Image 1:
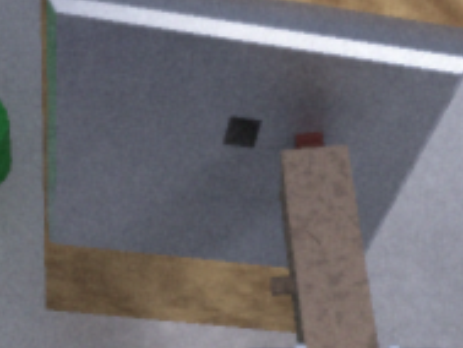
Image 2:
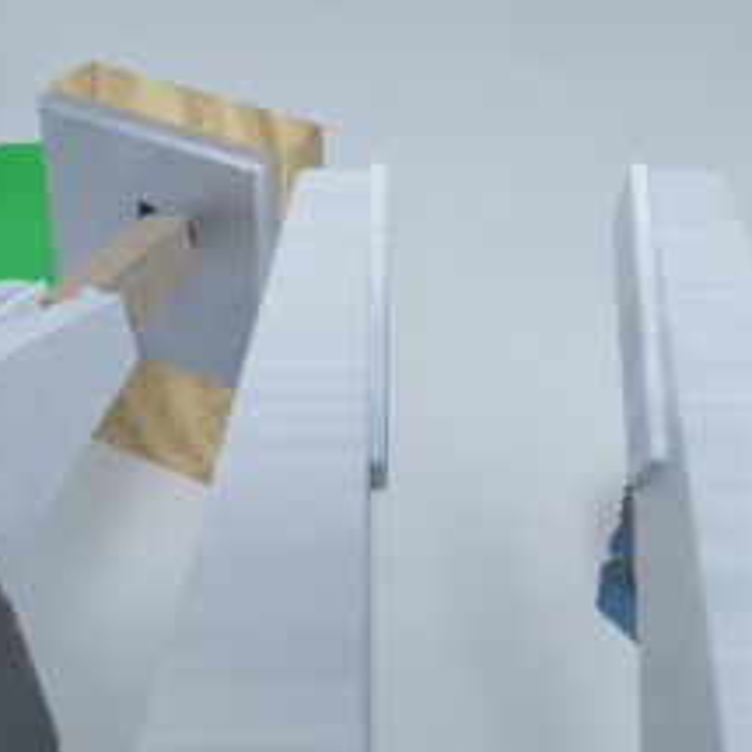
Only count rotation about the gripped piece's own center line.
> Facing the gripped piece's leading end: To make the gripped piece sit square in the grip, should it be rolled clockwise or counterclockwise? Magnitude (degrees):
0.0°
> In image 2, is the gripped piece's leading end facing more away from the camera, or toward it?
away
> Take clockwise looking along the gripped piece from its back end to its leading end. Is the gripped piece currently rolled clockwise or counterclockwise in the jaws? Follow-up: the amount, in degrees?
0.0°
